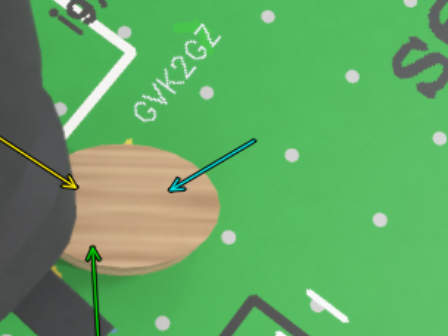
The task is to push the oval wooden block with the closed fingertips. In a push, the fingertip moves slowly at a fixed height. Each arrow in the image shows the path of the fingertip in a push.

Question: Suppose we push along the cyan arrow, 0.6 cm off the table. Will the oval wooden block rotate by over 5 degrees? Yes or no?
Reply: No

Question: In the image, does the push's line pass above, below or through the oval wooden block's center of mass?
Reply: Through it

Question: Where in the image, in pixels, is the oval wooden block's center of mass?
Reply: (122, 213)

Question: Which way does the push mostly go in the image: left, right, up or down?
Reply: left

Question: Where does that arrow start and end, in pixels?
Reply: From (254, 140) to (170, 189)
